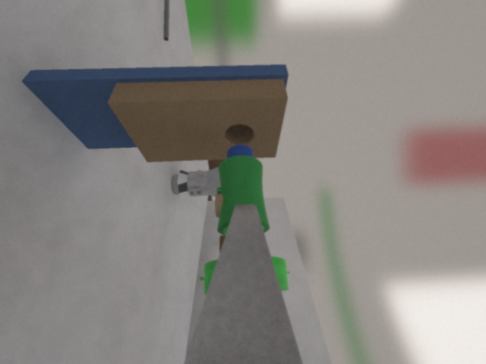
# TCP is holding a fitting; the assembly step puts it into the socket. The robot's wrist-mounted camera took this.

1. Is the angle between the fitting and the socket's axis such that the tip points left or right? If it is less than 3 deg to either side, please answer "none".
none
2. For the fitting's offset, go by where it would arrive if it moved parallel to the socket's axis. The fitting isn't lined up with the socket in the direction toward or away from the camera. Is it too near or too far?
Too far
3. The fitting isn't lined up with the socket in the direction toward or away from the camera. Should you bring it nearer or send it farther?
Nearer
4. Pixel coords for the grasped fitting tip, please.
x=240, y=152
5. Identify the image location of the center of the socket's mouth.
x=239, y=135
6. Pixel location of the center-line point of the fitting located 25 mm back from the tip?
x=241, y=193
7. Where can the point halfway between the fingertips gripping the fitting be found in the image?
x=245, y=218
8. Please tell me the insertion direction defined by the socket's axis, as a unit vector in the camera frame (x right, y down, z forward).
[-0.05, -0.85, 0.53]
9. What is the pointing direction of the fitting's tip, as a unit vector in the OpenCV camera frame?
[-0.05, -0.85, 0.53]
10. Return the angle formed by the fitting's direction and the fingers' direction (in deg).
4 deg
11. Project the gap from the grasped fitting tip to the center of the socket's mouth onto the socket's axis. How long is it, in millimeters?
10.7 mm
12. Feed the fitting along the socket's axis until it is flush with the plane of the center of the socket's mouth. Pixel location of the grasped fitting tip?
x=239, y=138
